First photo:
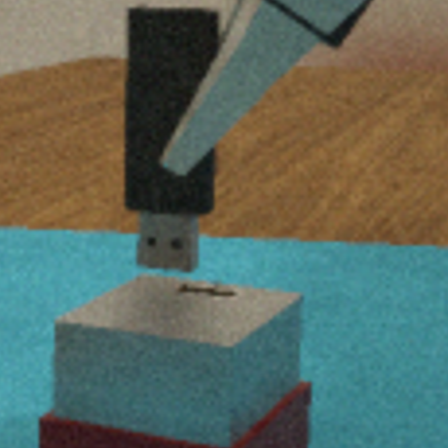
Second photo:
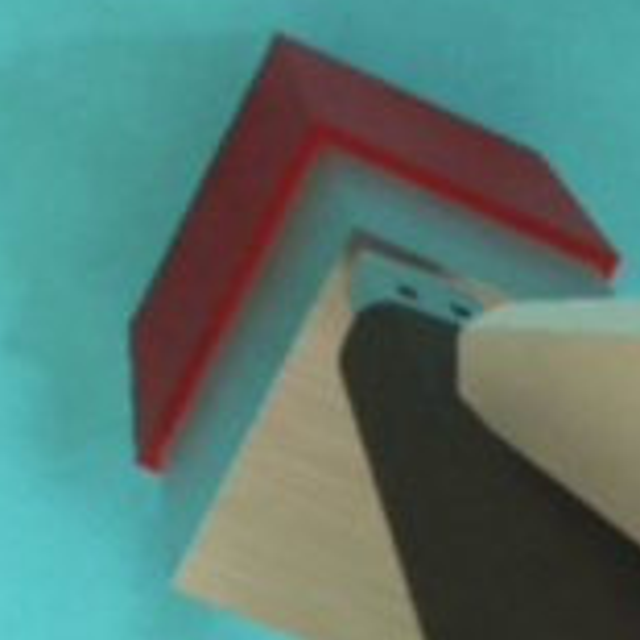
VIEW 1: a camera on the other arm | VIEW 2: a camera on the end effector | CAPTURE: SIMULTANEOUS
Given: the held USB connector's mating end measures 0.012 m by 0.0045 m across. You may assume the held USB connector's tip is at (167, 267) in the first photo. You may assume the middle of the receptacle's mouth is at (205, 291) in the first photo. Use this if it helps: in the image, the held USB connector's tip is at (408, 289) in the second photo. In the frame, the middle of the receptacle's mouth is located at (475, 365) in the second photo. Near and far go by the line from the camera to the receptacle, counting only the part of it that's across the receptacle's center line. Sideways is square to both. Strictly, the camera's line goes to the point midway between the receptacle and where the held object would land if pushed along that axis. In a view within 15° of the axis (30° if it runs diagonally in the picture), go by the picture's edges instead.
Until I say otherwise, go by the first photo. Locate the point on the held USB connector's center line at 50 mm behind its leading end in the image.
(173, 22)

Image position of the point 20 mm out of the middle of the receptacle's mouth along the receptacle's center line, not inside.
(208, 193)

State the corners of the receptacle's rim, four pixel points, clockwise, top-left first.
(172, 290), (182, 285), (239, 292), (230, 298)

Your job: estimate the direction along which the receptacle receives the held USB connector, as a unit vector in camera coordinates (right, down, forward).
[-0.01, 0.97, 0.24]

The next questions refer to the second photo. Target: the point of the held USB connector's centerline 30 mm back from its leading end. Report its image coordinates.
(512, 521)

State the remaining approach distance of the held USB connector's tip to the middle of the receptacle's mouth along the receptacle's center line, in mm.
2.5 mm

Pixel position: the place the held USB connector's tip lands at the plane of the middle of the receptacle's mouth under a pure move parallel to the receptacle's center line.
(402, 275)

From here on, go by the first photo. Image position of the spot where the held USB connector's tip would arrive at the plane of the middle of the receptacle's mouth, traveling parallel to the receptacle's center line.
(167, 279)

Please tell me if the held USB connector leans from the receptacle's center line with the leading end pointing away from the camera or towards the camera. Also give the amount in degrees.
0.0 degrees

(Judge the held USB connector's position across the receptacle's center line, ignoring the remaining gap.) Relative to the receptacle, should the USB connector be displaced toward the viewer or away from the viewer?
Toward the viewer

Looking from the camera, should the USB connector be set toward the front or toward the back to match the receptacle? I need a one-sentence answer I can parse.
It should be set toward the front.

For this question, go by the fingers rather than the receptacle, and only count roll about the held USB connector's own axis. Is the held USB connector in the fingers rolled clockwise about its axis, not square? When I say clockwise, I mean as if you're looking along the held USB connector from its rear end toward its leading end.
yes

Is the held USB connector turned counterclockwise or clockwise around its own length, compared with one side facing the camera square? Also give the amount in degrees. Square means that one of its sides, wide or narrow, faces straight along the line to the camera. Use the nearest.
Unclear from this view: probably between 31.0 degrees clockwise and 1.0 degrees counterclockwise. A closer look or another angle would help.

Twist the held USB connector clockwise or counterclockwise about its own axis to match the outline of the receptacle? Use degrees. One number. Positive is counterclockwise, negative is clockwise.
-3.9
